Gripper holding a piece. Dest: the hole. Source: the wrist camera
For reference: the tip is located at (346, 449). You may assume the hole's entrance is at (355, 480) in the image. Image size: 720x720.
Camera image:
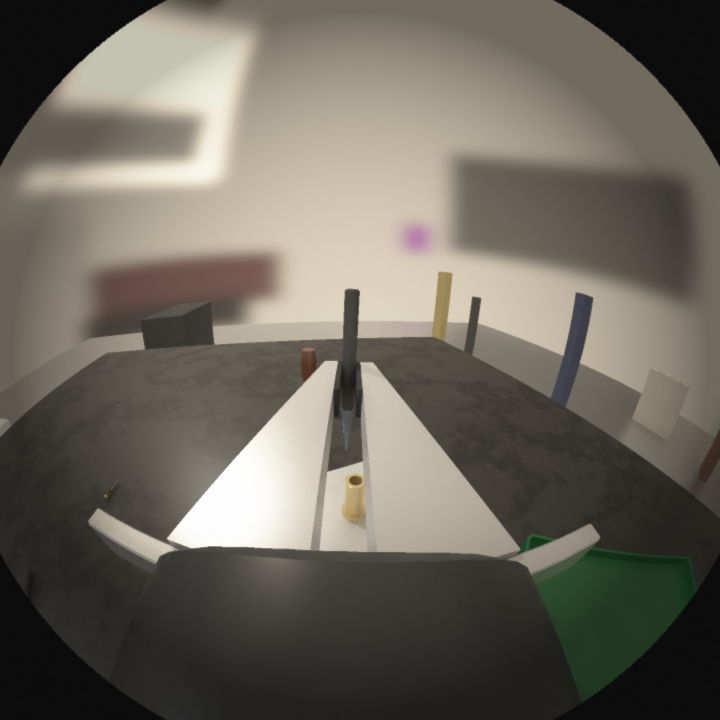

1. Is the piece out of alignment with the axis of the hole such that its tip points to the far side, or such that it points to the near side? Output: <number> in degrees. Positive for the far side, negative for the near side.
-0.7
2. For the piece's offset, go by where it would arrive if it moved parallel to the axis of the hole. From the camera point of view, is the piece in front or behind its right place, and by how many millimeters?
Behind, 6.8 mm
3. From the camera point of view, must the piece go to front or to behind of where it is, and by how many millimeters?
To front, 6.8 mm
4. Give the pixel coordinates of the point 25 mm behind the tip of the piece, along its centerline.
(347, 416)
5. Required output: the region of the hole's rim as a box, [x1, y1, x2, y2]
[348, 475, 362, 485]
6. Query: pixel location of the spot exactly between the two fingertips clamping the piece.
(348, 372)
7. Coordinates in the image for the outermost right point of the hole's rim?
(362, 480)
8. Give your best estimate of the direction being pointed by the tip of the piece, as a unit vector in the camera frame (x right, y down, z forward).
[-0.05, 0.94, 0.32]
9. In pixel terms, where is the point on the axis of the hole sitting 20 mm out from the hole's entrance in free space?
(357, 458)
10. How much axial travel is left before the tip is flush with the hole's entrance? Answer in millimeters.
22.0 mm
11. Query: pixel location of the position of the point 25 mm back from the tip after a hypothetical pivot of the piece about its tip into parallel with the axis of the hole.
(347, 416)
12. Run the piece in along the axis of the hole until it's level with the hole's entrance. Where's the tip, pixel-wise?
(345, 472)
